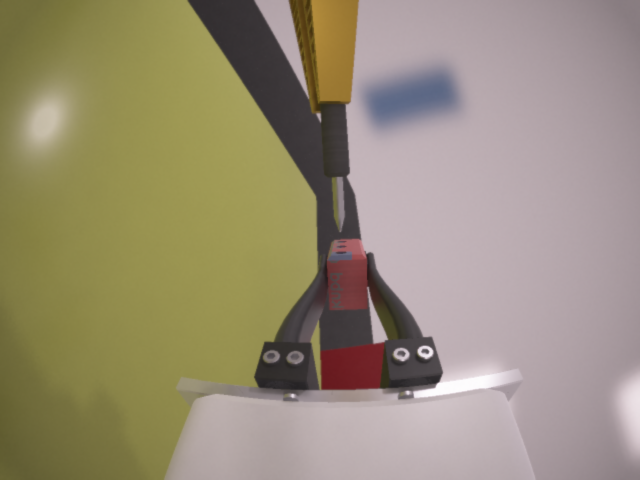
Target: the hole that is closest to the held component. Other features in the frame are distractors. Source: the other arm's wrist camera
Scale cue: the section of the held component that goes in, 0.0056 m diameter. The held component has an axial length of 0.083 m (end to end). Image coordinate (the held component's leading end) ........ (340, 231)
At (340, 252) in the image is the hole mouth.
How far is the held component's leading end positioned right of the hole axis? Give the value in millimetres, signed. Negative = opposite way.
+0.1

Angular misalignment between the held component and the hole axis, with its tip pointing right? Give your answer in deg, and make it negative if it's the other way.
0.0

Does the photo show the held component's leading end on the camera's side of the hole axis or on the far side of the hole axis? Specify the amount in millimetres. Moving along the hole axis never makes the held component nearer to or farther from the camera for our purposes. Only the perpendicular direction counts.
Can't tell exactly from this view: somewhere between 2.0 mm to the camera's side and 9.0 mm to the far side. A closer look or another angle would help.
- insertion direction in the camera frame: [0.06, 0.98, 0.20]
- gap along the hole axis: 11.5 mm
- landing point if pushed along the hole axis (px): (341, 252)
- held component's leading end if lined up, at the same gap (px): (339, 231)
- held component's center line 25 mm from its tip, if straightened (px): (337, 185)
